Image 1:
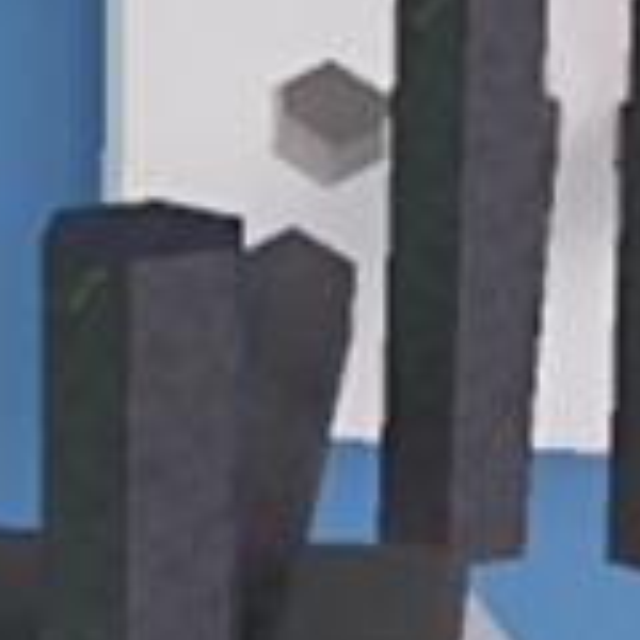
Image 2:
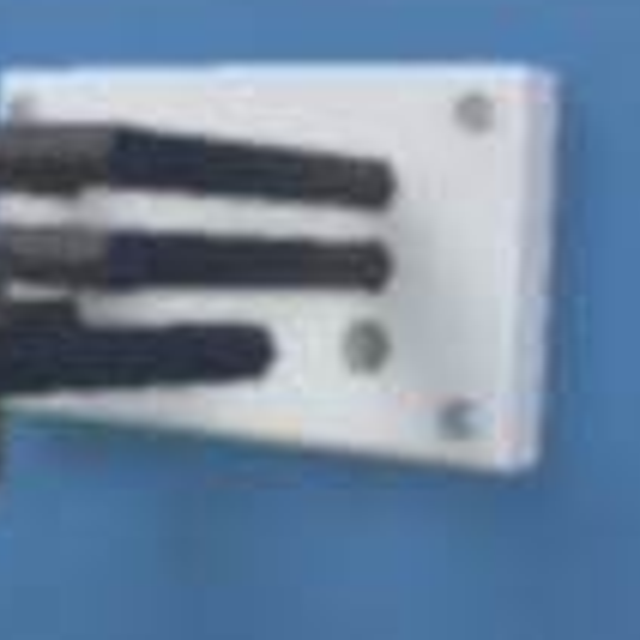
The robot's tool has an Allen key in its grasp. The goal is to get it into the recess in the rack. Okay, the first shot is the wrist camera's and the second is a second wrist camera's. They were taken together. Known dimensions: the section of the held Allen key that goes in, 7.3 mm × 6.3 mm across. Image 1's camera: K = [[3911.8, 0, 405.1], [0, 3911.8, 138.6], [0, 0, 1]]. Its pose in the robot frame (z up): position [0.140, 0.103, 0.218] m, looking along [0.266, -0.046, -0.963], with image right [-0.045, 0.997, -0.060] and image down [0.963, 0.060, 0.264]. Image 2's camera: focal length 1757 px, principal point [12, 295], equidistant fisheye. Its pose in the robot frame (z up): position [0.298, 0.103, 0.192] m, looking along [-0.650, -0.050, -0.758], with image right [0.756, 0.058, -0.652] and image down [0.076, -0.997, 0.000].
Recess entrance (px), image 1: [328, 123]
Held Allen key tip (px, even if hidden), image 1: [292, 292]
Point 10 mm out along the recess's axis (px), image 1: [313, 172]
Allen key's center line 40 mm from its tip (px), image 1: [205, 599]
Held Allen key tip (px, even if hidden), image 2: [253, 351]
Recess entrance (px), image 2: [364, 347]
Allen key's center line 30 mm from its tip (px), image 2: [75, 358]
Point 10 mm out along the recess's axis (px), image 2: [321, 350]
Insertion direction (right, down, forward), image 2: [0.65, 0.00, 0.76]
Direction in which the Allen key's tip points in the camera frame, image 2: [0.65, 0.00, 0.76]
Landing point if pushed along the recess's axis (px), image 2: [374, 345]
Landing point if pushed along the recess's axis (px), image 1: [334, 148]
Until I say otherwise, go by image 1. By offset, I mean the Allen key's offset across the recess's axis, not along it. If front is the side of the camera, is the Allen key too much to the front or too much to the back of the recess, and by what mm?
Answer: Too much to the back, 1.3 mm.
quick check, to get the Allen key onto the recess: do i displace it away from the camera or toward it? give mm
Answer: toward the camera, 1.3 mm
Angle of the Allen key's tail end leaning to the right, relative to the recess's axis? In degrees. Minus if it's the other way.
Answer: 0
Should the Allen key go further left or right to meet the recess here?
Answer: left
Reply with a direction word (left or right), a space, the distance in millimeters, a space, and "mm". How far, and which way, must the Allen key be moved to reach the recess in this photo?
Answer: left 0.7 mm
